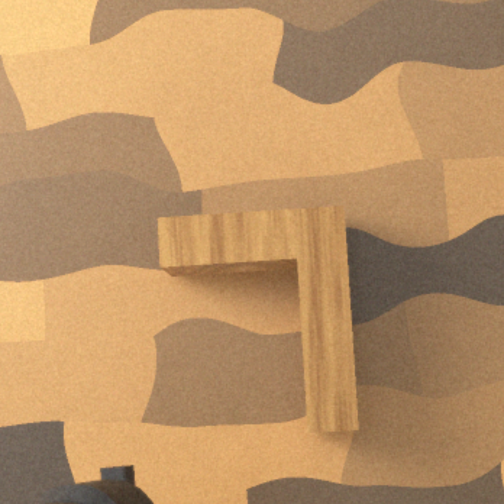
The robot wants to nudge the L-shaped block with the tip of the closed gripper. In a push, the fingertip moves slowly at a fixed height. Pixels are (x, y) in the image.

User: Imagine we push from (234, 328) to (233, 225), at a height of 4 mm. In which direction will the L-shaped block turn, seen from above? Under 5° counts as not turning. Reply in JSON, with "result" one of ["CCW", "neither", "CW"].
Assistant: {"result": "CW"}
